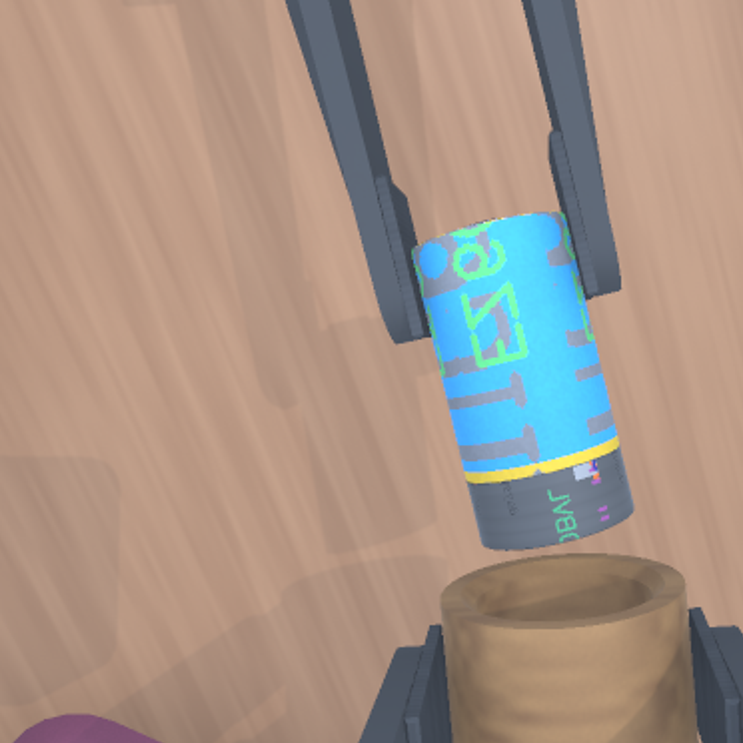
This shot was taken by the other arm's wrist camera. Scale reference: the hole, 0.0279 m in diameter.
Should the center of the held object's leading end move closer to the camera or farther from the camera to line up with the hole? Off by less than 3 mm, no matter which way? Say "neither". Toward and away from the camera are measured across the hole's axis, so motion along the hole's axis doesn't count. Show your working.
Tip at [557, 525], hole at [561, 585]
Gap along the axis ≈ 7.6 mm
Pushed straight in, it lands at [561, 571]
Its miss has a component of 14.3 px farther from the camera
Scale that way ≈ 1.81 px/mm
Offset = 14.3 / 1.81 = 7.9 mm
Final answer: closer

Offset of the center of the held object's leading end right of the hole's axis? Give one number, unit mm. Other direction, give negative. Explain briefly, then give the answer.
Tip at [557, 525], hole at [561, 585]
Gap along the axis ≈ 7.6 mm
Pushed straight in, it lands at [561, 571]
Its miss has a component of 1.6 px right
Scale that way ≈ 6.21 px/mm
Offset = 1.6 / 6.21 = 0.3 mm
Final answer: 0.3

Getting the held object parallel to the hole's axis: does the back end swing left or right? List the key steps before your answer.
Tip at [557, 525]
50 mm back along its center line: [487, 232]
If it were straight, that would be at [532, 224]
The difference has a component of 45.1 px left
At about 6.08 px/mm, that's 45.1 / 6.08 = 7.4 mm
Its back end leans asin(7.4 / 50) = 9° that way, so its tip points right
Final answer: right
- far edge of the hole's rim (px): [559, 561]
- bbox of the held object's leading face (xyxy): [482, 502, 635, 552]
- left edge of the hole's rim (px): [473, 592]
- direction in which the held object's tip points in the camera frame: [0.23, 0.97, 0.02]
